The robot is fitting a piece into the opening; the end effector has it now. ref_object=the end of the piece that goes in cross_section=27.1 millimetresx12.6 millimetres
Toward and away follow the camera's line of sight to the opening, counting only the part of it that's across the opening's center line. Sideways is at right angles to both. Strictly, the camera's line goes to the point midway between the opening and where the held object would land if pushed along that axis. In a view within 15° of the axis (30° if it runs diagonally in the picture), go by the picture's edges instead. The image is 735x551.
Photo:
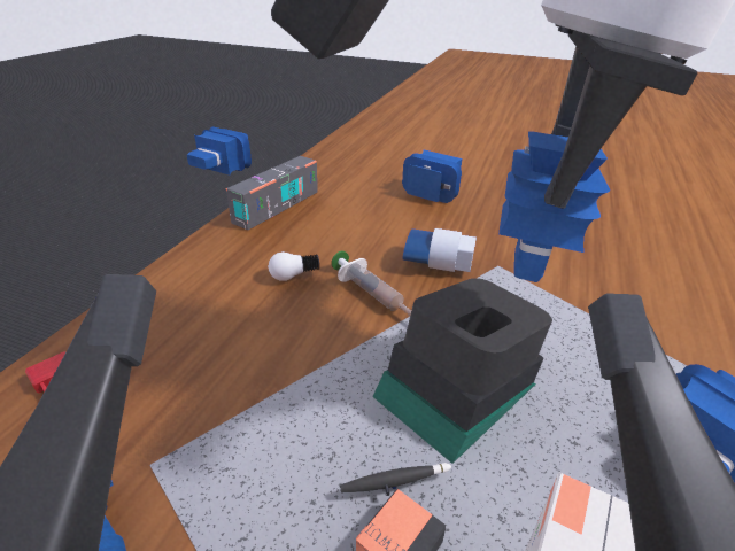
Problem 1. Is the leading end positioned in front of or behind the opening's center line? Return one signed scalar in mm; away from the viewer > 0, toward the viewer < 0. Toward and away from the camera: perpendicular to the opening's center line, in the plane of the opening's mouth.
10
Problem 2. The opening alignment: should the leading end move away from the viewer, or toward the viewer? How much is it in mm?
toward, 10 mm
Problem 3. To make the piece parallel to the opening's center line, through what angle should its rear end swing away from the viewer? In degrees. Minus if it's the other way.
3
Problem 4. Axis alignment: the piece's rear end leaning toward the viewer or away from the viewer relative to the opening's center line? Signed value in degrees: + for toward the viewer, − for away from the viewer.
3
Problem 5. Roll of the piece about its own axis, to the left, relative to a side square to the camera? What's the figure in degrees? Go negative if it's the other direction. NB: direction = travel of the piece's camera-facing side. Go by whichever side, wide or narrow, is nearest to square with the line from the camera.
-7
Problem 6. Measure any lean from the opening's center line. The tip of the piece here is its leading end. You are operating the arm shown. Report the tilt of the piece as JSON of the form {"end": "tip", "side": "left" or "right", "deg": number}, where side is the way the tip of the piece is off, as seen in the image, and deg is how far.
{"end": "tip", "side": "right", "deg": 2}
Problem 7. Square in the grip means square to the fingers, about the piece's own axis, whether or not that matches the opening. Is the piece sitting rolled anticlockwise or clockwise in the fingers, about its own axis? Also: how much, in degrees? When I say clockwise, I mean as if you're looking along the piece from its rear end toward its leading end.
0 deg
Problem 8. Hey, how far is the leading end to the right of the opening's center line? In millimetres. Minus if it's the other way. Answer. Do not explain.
10
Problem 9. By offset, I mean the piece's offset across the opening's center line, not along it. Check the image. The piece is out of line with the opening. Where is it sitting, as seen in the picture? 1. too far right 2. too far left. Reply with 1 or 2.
1
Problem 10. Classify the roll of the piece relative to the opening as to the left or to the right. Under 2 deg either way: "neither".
right
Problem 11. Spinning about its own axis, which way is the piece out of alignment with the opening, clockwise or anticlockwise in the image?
It's out anticlockwise.
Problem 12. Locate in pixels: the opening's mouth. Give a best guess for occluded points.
(484, 321)
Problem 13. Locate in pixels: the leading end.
(526, 269)
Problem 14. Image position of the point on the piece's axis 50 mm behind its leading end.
(559, 161)
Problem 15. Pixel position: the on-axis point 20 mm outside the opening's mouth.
(496, 284)
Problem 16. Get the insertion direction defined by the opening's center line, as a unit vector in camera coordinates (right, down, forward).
[-0.17, 0.88, 0.44]
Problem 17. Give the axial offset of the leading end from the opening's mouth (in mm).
28 mm
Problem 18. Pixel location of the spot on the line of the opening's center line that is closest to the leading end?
(501, 269)
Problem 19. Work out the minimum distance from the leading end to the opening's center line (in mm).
14 mm
